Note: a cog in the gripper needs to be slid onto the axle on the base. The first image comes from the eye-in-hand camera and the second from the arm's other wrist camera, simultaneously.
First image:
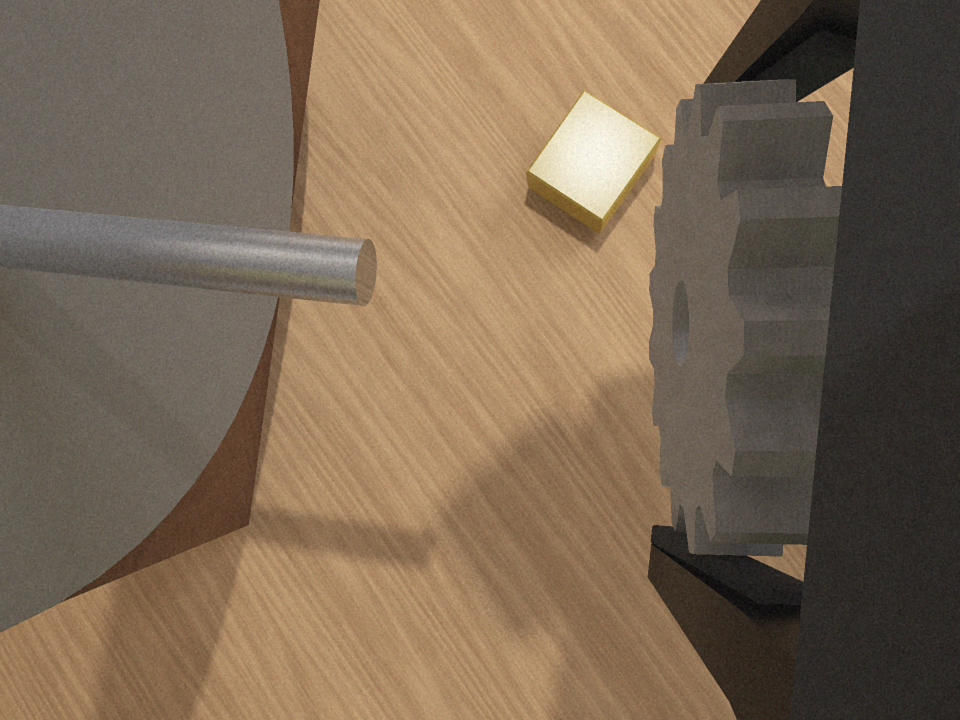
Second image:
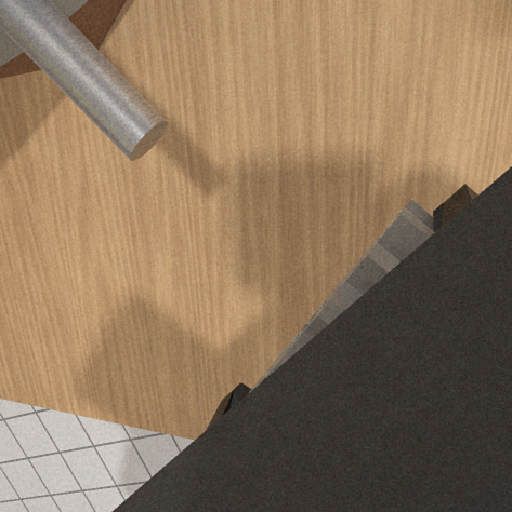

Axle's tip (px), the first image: [366, 272]
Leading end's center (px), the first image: [680, 323]
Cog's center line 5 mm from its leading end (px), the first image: [726, 323]
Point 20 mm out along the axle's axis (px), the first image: [534, 289]
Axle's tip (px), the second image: [148, 141]
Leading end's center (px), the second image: [307, 324]
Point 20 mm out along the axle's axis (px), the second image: [242, 238]
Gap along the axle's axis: 36.6 mm
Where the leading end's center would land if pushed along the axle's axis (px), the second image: [139, 152]
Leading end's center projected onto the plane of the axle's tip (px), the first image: [363, 290]
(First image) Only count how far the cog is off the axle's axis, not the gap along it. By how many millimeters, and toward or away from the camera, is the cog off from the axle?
0.7 mm toward the camera.
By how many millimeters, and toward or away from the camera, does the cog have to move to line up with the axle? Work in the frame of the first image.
0.7 mm away from the camera.
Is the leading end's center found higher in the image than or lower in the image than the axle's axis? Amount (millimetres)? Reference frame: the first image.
Lower, 2.1 mm
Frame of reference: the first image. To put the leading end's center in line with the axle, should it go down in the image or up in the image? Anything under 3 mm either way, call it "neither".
neither
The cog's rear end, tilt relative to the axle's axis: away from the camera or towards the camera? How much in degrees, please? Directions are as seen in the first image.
Away, 1 degree
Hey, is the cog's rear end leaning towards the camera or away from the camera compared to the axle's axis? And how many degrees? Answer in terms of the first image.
Away, 1 degree
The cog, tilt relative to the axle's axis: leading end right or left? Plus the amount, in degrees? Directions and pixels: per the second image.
Left, 6 degrees
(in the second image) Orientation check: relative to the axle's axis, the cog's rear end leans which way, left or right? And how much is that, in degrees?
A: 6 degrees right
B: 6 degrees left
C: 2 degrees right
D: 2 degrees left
A
